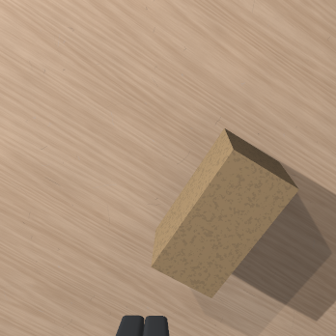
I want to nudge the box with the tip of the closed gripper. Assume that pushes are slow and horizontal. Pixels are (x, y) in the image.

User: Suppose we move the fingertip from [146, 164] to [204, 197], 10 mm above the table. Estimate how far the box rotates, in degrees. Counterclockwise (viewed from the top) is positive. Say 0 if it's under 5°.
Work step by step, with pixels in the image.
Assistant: In the image, it goes mostly right.
The center of mass is at [218, 212]. Projected to the push's height, it's at [216, 202].
The push's line passes through the center of mass.
Pushing right, through the center of mass, slides it with almost no turn.
Answer: 0
